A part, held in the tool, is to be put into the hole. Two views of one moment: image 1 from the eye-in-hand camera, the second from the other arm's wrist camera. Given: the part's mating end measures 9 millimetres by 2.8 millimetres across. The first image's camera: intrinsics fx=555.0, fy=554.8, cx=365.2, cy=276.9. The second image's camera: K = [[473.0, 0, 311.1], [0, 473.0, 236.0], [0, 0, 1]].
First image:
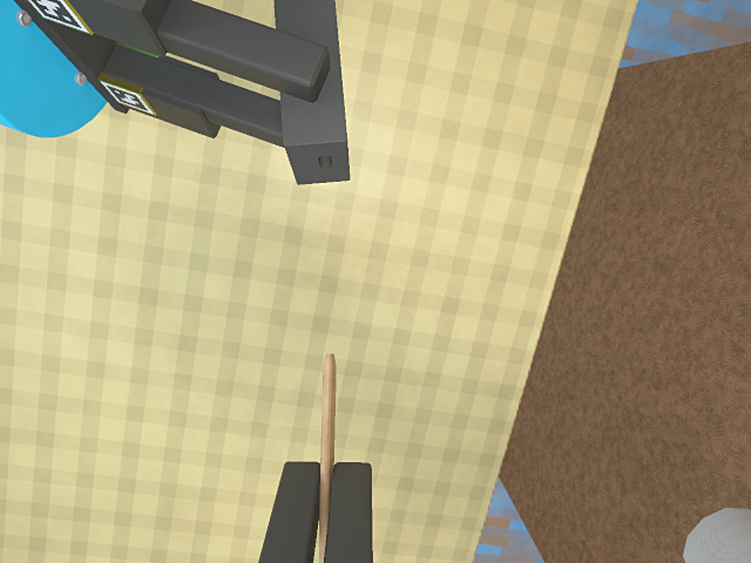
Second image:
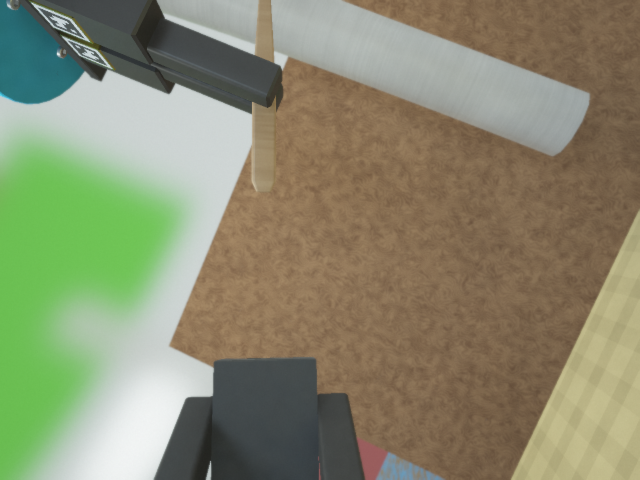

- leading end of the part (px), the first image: (330, 353)

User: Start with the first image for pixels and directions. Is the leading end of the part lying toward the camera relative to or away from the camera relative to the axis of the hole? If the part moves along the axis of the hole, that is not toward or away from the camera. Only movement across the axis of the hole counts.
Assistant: away

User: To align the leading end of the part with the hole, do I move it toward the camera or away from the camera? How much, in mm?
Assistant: toward, 1.4 mm
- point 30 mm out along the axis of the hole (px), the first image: (332, 254)
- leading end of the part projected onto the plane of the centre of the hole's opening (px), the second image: (263, 358)
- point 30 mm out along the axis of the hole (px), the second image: (260, 273)
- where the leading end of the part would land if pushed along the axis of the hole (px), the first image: (315, 164)
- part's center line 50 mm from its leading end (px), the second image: (264, 63)
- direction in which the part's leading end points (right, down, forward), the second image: [0.01, 0.99, -0.11]
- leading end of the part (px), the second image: (263, 191)

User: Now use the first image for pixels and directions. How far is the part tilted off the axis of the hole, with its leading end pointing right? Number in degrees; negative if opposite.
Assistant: 6

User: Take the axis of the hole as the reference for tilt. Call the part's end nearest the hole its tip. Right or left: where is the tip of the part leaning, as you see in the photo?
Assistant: right

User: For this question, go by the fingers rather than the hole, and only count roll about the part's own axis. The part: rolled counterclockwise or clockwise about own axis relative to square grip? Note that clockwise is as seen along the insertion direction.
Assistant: counterclockwise
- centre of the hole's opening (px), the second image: (260, 358)
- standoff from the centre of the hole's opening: 59.9 mm

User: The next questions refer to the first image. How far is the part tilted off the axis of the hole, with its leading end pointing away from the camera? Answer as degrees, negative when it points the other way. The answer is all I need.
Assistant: -1

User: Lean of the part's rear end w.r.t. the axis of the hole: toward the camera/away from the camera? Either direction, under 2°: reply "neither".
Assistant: neither

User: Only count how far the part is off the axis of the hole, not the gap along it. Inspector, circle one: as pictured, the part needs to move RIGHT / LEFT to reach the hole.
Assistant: Right

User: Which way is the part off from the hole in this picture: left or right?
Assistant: left
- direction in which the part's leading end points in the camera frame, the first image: [0.02, -0.99, 0.17]
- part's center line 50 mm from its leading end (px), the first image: (325, 532)
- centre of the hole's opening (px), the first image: (325, 161)

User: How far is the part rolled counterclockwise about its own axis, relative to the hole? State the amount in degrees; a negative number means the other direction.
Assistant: 7
